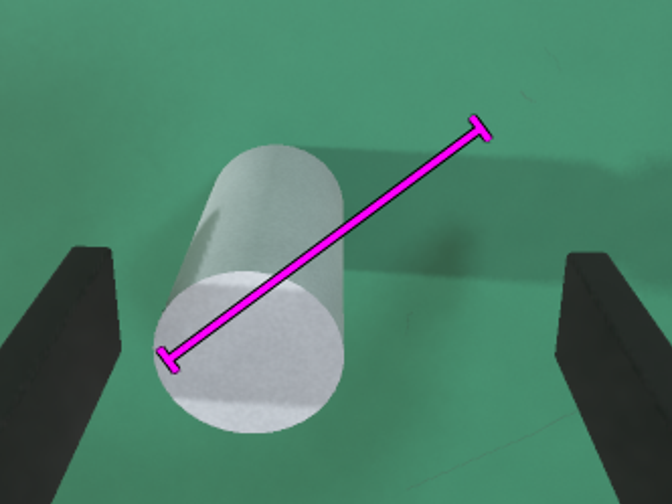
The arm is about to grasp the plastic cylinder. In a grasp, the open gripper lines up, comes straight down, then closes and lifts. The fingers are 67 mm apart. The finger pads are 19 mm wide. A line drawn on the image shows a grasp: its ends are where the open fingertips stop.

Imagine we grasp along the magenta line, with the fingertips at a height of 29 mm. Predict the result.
It's held firmly, and lifts cleanly.
